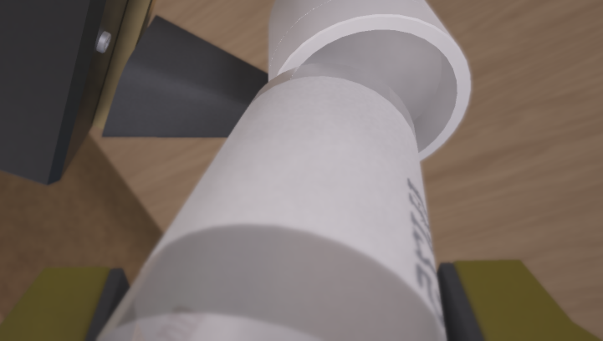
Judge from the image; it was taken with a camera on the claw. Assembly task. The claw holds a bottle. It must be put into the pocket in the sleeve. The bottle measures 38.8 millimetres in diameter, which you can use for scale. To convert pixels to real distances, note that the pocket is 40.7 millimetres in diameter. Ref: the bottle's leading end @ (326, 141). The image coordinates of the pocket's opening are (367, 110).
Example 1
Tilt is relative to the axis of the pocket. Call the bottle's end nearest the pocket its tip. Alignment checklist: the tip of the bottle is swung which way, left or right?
right
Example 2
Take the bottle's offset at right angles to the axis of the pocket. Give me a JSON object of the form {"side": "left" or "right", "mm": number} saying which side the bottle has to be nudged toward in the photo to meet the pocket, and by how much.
{"side": "right", "mm": 10.8}
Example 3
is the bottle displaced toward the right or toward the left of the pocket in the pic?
toward the left
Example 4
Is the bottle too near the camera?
No
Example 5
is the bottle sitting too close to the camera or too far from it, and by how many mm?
too far from the camera, 1.2 mm
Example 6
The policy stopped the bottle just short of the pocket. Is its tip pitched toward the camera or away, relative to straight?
Its tip is pitched away from the camera.
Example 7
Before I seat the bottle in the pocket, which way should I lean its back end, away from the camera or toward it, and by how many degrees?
Away from the camera, by 13.8 degrees.
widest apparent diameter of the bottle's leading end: 152 px
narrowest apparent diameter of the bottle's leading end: 131 px
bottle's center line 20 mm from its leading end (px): (315, 191)
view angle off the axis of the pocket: 38.0°
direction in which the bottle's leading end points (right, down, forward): [0.21, -0.48, 0.85]
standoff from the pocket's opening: 6.1 mm
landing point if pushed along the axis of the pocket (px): (324, 124)
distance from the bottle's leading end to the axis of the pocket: 10.8 mm
